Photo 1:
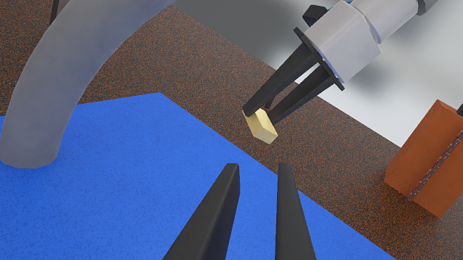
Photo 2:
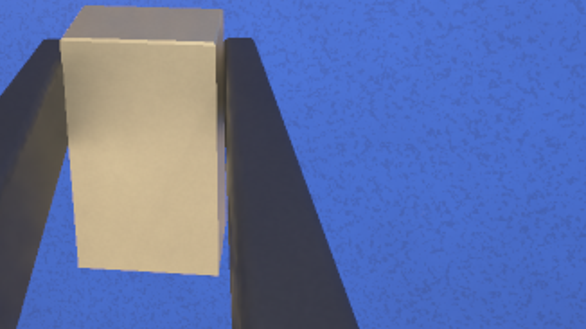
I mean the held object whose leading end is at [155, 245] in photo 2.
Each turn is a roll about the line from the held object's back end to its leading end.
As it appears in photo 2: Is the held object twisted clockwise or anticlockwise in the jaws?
clockwise

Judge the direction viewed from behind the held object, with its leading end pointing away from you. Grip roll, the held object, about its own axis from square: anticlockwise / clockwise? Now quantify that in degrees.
clockwise, 6.4°

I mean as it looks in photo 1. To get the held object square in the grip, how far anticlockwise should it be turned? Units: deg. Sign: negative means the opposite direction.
-6.4
